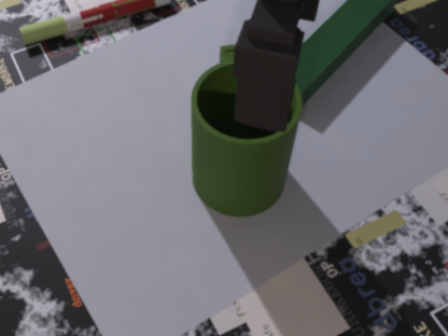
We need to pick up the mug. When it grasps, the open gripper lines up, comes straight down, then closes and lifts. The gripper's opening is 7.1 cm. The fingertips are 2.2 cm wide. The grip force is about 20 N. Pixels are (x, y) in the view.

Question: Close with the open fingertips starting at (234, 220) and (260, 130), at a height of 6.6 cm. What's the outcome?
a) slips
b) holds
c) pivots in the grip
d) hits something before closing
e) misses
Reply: b
